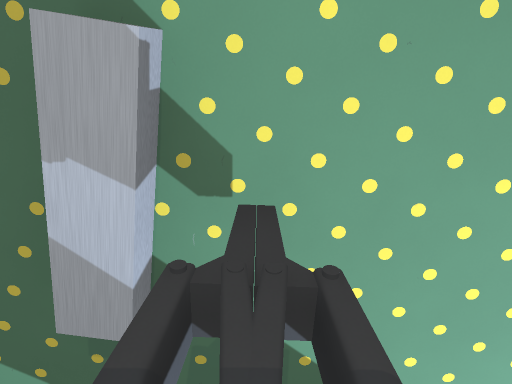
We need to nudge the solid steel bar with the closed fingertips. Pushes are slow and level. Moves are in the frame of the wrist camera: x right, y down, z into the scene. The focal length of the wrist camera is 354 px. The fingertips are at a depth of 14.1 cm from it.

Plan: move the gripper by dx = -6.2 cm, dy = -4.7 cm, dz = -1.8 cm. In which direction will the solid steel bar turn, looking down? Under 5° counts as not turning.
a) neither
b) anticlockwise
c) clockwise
b

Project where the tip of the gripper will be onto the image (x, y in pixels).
(77, 95)

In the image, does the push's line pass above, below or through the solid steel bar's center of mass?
Above it

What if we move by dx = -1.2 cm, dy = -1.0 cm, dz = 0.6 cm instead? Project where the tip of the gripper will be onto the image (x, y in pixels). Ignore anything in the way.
(227, 199)
